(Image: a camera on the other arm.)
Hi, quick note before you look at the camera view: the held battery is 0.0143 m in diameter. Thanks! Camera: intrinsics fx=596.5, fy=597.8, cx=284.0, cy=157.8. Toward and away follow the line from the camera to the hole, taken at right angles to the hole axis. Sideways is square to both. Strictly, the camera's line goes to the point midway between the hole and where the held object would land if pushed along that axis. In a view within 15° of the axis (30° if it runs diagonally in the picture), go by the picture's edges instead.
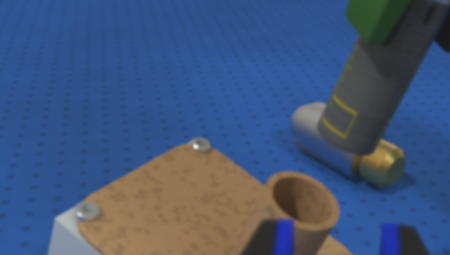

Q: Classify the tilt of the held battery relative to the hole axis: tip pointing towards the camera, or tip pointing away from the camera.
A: Towards
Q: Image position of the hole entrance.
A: [302, 199]
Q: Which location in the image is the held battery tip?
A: [345, 138]
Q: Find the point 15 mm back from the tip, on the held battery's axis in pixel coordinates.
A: [374, 80]
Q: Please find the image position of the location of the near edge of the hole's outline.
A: [292, 218]
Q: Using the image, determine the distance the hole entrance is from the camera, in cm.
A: 14.8 cm
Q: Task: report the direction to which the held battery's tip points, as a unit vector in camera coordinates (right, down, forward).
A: [-0.37, 0.81, 0.45]
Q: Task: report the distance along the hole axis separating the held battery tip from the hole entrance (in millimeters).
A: 21.9
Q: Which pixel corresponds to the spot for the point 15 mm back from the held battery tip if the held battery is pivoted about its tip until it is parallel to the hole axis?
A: [374, 85]
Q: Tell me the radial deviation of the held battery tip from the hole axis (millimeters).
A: 1.9
